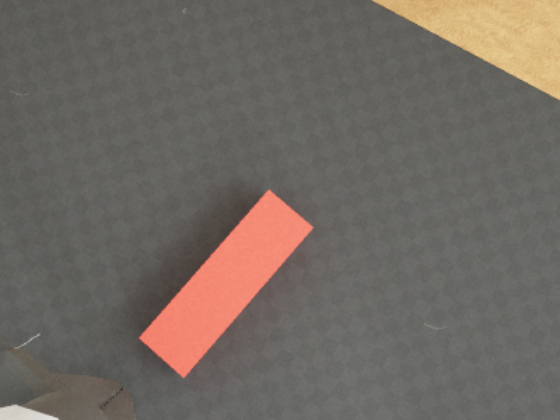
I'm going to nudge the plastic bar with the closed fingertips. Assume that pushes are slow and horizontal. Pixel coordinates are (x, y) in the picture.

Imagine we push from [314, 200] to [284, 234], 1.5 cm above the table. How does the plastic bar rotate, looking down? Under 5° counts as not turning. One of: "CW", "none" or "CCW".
none
